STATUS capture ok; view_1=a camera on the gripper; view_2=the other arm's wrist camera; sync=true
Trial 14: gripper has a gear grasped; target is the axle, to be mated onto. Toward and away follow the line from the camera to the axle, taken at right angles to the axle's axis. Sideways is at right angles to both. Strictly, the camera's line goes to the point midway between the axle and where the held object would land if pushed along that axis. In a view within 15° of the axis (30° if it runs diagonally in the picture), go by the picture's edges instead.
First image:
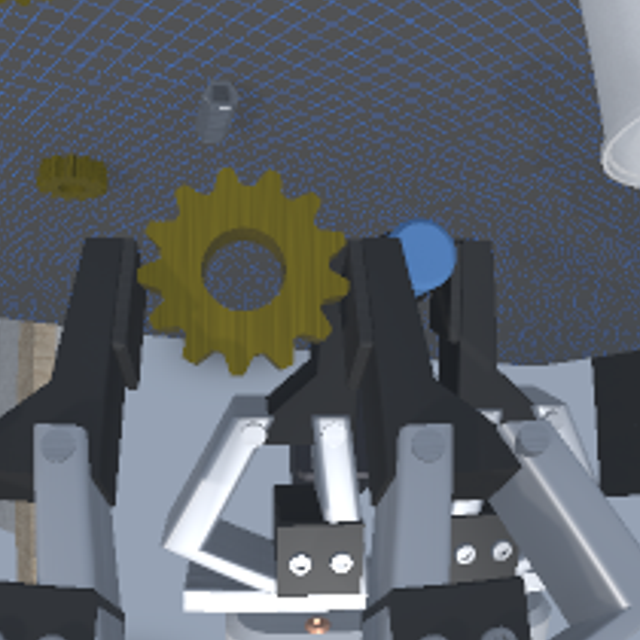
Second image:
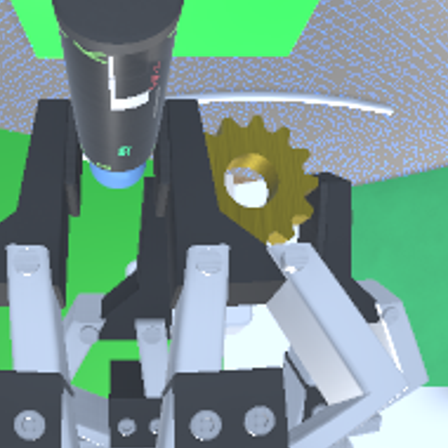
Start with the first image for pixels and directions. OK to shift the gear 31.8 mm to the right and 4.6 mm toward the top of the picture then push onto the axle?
Yes. It's already straight, so go ahead.
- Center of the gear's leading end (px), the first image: (243, 278)
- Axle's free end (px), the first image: (422, 252)
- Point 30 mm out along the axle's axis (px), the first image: (476, 213)
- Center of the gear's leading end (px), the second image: (252, 180)
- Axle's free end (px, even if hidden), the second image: (117, 163)
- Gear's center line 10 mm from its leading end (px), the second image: (243, 190)
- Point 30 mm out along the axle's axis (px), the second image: (117, 195)
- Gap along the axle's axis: 0.2 mm
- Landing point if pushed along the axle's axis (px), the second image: (252, 179)
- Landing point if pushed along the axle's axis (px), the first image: (243, 279)
